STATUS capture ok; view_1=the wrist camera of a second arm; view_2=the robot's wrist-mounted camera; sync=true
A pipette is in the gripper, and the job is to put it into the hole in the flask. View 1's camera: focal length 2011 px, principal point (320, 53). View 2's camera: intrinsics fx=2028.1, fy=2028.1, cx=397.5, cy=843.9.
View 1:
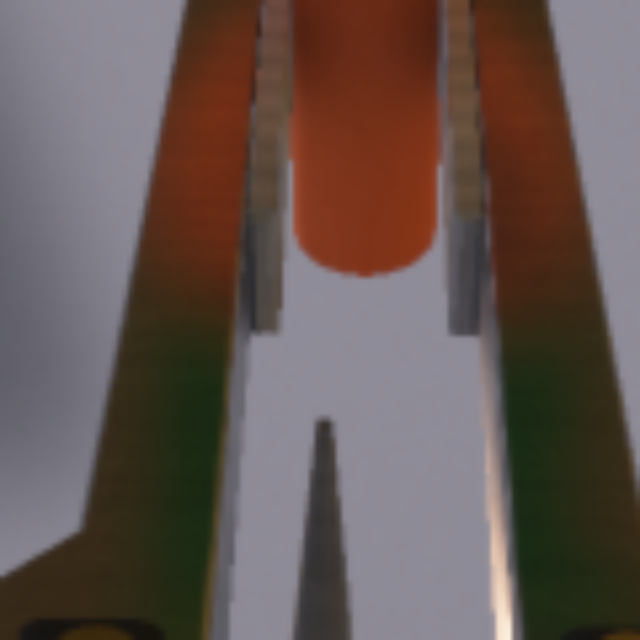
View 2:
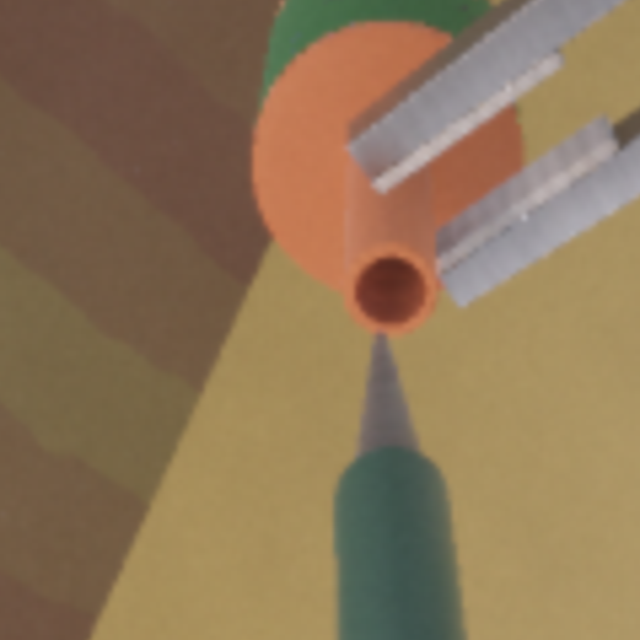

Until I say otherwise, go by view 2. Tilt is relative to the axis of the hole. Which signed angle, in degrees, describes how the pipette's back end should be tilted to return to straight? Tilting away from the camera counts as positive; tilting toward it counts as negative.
+2°

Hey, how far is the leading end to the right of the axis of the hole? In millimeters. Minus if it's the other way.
-1.2

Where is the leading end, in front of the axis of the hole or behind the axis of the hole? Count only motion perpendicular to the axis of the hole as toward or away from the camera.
in front

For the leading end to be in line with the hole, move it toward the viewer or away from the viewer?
away

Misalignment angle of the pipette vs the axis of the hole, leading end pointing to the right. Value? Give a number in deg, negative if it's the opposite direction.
-1
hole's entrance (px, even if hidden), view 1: (364, 230)
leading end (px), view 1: (324, 424)
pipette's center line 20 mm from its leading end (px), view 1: (322, 577)
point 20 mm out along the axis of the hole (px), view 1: (363, 400)
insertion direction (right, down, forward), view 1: [-0.01, -0.79, -0.61]
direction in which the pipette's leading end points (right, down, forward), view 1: [0.01, -0.82, -0.58]
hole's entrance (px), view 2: (390, 291)
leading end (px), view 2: (380, 337)
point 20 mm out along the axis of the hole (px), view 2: (391, 358)
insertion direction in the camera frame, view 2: [-0.01, -0.59, 0.81]
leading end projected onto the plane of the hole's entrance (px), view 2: (380, 264)
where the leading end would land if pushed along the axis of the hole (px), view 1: (322, 237)

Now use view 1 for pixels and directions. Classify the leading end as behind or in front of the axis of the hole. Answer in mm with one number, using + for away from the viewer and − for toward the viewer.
-0.8
